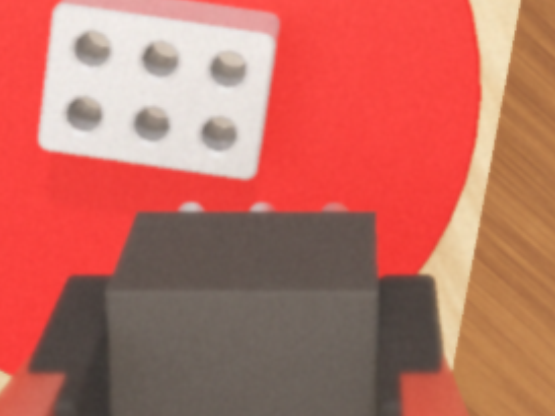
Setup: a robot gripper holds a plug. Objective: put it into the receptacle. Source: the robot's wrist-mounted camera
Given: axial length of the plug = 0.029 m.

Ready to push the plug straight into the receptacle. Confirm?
Not yet. Roll the plug 8.9 degrees clockwise, as seen from its rear end. Shift the plug 17 mm to the left and 11 mm nearer to the camera. Then slide it straight in.
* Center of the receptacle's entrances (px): (155, 94)
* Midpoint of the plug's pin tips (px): (263, 249)
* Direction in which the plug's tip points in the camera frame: [0.00, -0.21, 0.98]
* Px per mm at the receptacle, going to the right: 8.6
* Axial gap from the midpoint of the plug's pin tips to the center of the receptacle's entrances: 11 mm
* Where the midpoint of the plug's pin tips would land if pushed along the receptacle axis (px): (269, 213)
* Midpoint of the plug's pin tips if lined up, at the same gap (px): (142, 123)
